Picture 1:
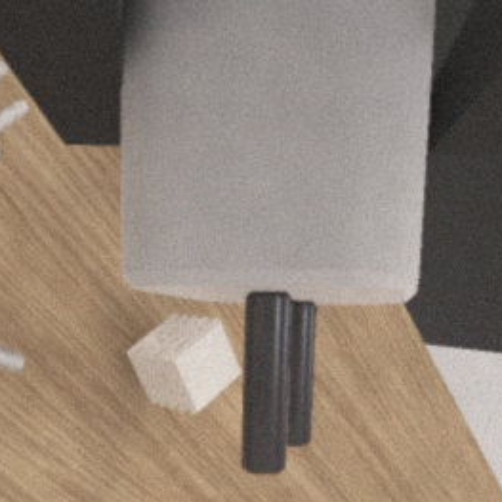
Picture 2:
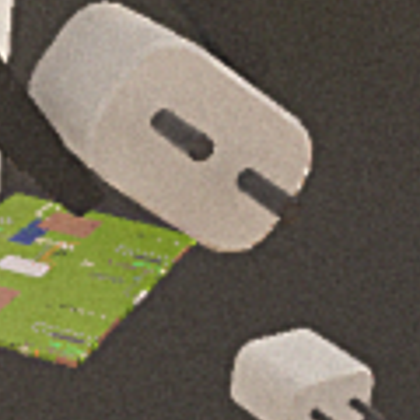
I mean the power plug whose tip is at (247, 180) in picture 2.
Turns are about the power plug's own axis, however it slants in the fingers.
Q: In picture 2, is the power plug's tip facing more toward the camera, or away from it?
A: Toward

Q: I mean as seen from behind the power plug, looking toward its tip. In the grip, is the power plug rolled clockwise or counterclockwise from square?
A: Clockwise

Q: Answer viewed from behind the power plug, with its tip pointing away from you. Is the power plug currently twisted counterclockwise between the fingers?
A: No
